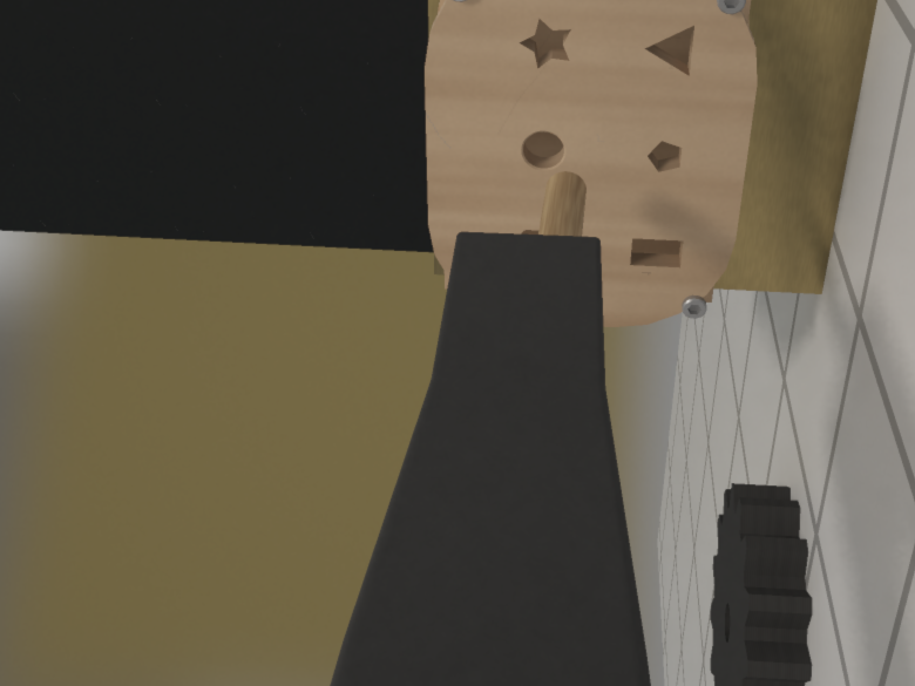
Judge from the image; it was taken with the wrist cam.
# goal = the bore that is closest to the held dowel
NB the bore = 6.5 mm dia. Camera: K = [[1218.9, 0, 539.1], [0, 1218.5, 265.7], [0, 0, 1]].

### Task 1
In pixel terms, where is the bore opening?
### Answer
x=543, y=150

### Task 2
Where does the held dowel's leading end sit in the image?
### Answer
x=566, y=189

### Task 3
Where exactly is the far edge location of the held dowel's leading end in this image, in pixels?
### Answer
x=564, y=207

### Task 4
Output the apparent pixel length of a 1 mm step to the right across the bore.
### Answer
6.3

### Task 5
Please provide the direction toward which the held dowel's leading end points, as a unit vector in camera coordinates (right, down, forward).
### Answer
[0.08, -0.53, 0.84]

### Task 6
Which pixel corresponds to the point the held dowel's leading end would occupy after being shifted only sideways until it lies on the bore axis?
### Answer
x=540, y=187

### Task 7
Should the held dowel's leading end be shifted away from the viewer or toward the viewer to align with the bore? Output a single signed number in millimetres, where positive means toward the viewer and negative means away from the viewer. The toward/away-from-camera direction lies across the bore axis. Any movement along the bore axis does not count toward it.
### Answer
0

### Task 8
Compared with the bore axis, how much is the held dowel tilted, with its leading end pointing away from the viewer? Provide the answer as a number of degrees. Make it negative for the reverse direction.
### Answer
0.9

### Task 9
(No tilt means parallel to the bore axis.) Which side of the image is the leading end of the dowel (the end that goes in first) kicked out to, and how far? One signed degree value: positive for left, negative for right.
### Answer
-1.9°

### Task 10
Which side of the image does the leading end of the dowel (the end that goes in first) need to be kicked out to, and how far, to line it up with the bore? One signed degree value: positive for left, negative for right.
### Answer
1.9°
